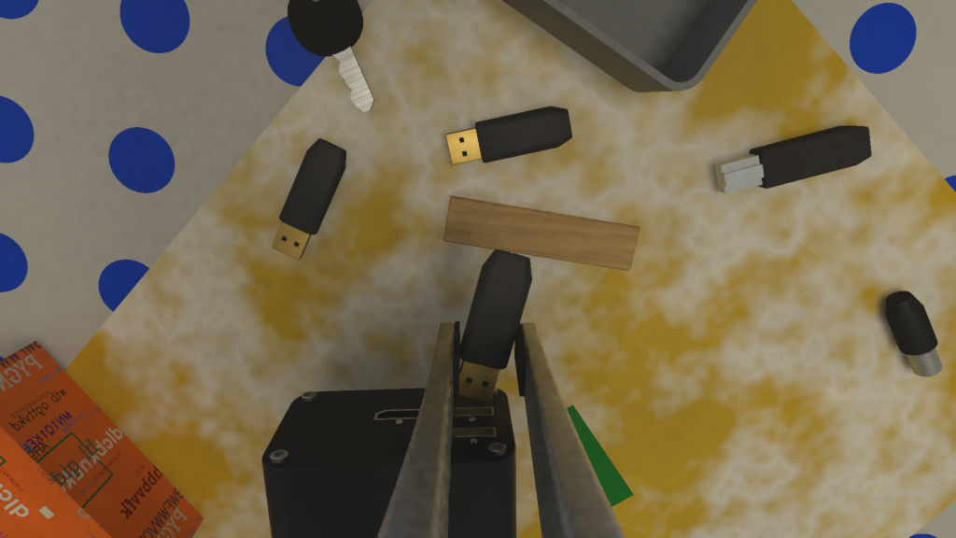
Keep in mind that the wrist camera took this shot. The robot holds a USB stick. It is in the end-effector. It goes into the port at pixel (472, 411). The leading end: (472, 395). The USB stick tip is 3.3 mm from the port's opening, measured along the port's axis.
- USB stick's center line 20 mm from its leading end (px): (488, 338)
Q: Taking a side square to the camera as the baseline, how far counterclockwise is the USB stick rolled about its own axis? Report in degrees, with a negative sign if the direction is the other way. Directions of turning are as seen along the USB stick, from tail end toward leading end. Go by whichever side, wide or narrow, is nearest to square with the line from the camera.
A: 7
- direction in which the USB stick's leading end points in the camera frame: [-0.26, 0.94, 0.22]
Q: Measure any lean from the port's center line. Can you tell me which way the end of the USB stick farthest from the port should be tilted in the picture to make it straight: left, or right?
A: Left
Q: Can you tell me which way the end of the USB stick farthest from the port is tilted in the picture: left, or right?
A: Right
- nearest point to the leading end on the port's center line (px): (471, 402)
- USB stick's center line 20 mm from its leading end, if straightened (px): (470, 337)
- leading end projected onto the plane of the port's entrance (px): (472, 405)
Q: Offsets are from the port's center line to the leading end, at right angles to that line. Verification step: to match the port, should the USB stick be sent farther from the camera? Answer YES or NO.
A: NO
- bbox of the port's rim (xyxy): [452, 407, 492, 416]
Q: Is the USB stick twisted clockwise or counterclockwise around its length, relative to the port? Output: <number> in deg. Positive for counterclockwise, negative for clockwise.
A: 0
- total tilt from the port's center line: 16°
